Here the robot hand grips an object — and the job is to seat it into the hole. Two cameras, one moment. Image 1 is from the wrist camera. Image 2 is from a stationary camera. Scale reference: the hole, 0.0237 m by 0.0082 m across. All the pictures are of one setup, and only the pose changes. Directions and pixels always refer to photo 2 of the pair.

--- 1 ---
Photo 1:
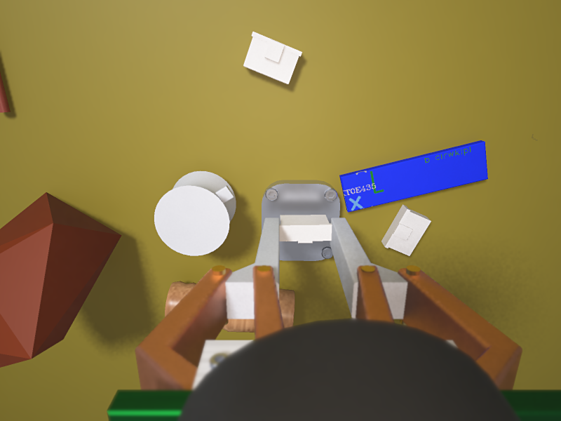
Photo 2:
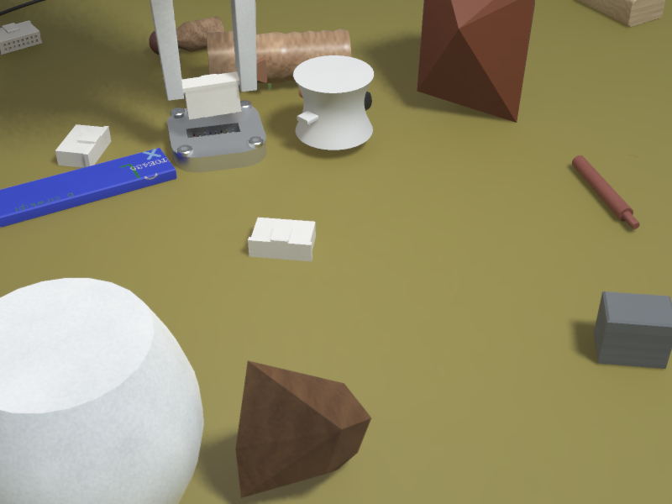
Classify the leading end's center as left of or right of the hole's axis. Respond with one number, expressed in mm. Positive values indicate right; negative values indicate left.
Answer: 1
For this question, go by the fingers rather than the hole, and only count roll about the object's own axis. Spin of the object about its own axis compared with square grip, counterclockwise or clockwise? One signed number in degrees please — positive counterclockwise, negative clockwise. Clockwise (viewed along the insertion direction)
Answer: 0.0
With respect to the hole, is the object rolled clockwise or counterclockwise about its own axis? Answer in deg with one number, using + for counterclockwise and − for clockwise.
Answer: 0.6
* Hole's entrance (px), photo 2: (213, 130)
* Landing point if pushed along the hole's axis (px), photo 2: (216, 135)

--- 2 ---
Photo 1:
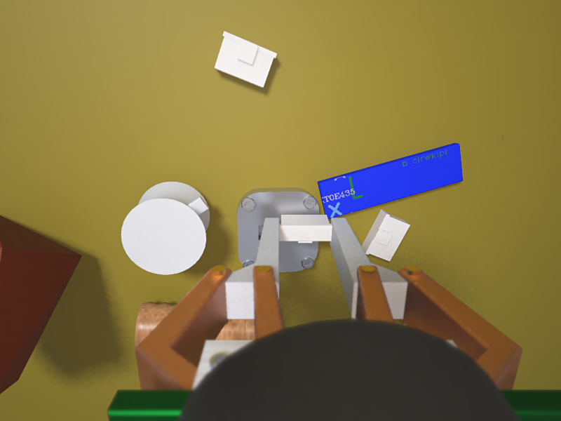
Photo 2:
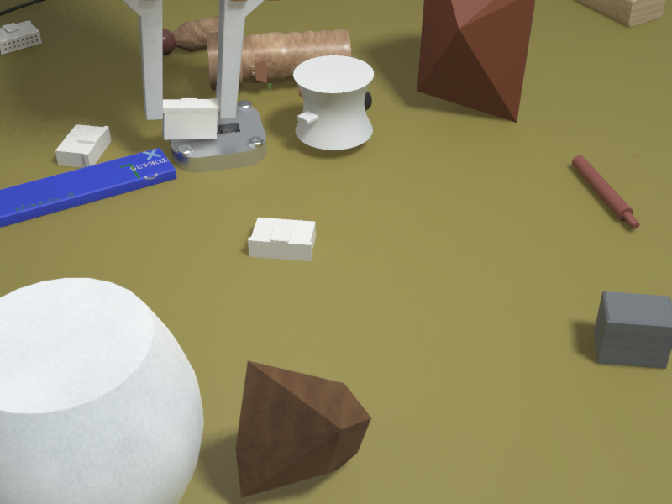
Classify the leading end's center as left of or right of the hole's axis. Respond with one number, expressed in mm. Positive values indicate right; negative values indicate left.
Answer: -11
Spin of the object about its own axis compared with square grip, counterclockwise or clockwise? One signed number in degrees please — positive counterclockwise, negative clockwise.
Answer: 0.0
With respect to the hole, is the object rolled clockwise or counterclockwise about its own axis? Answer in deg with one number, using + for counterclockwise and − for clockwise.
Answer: 0.6
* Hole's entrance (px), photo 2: (213, 130)
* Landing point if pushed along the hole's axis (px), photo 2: (190, 140)

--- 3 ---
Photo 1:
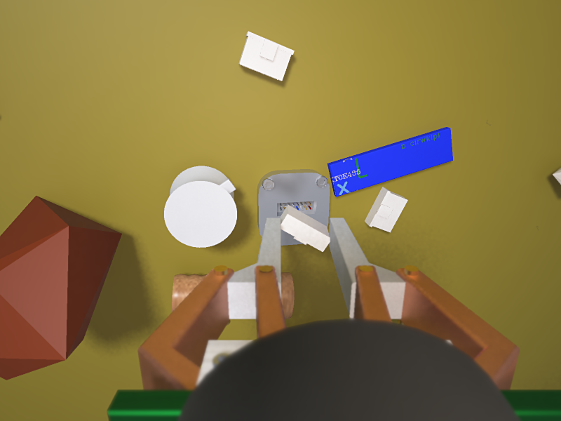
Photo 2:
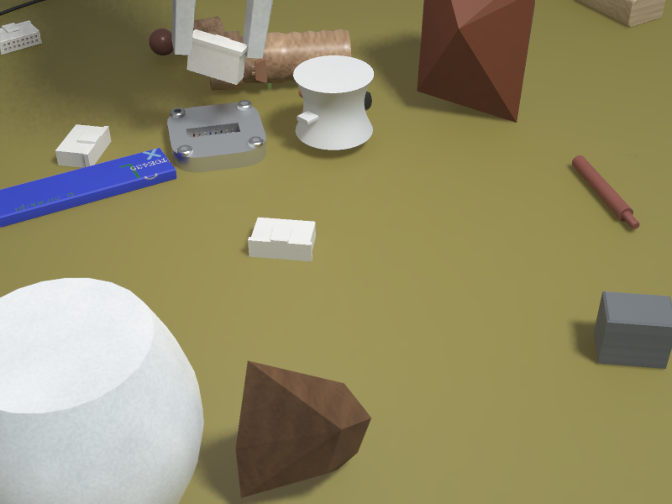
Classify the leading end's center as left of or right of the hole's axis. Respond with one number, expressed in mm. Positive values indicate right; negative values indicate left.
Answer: 3
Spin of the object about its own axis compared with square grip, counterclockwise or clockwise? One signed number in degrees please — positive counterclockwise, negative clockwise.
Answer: -30.5
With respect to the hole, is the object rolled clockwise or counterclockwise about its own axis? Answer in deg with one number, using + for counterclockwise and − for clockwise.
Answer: -30.5
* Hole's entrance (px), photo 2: (213, 130)
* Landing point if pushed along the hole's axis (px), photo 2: (220, 134)

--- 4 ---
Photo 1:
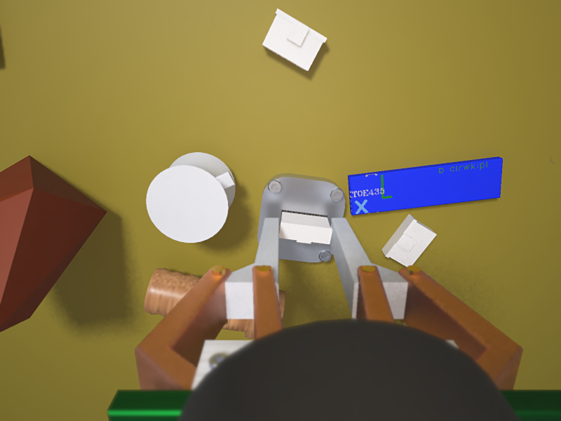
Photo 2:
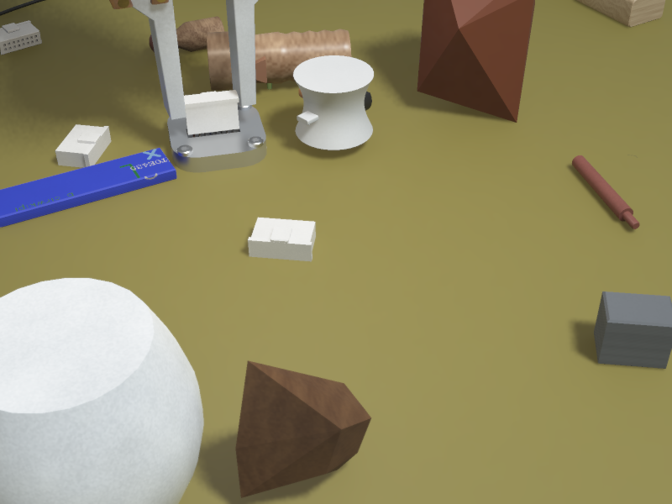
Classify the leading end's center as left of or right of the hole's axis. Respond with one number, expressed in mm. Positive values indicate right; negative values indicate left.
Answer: 0
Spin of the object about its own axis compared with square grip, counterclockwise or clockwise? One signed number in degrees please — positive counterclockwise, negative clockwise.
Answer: -7.7
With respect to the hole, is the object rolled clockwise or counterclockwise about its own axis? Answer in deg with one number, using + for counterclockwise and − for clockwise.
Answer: 0.0
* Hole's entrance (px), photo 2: (213, 130)
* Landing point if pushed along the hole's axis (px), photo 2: (213, 129)

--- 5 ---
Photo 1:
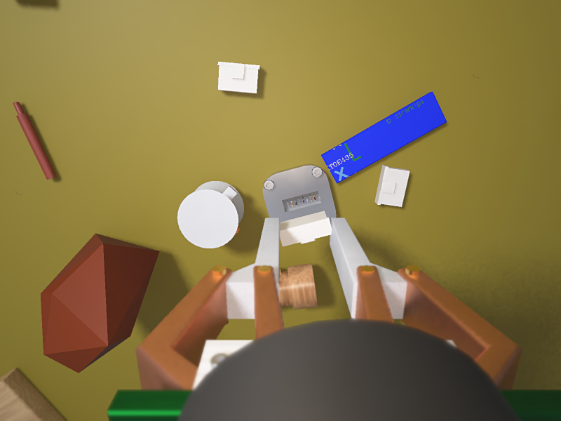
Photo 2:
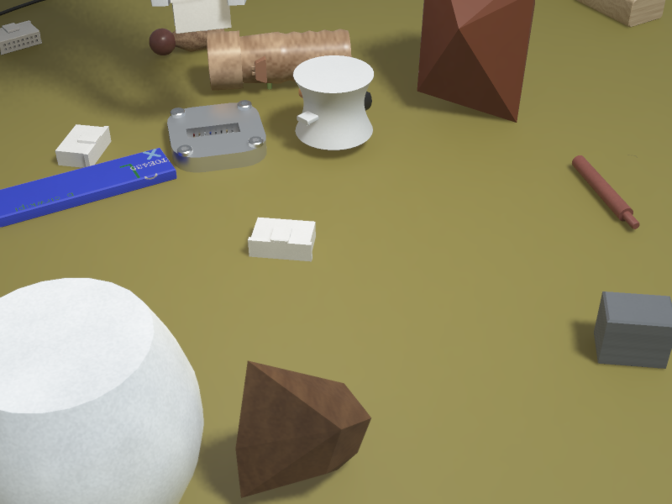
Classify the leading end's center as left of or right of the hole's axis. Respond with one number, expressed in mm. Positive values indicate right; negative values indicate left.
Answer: 0
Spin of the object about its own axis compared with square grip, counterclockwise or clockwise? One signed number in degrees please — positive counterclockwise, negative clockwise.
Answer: 15.4
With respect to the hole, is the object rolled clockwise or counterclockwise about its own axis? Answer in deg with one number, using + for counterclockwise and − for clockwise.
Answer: 0.0
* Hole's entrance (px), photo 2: (213, 130)
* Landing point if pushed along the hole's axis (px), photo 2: (213, 130)

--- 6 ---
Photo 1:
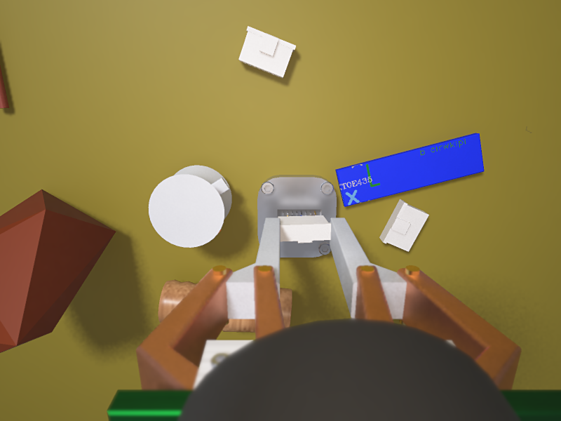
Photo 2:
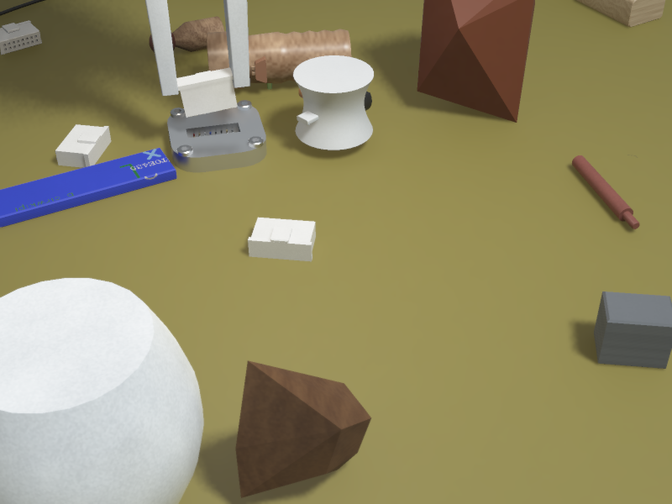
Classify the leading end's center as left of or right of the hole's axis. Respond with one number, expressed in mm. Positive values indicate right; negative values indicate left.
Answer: 0
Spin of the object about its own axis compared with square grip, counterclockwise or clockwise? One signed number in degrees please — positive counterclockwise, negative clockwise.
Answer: 0.0
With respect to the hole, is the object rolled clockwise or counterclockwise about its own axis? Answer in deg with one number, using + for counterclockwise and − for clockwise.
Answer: 0.2
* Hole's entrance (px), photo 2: (213, 130)
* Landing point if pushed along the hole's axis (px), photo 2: (213, 130)
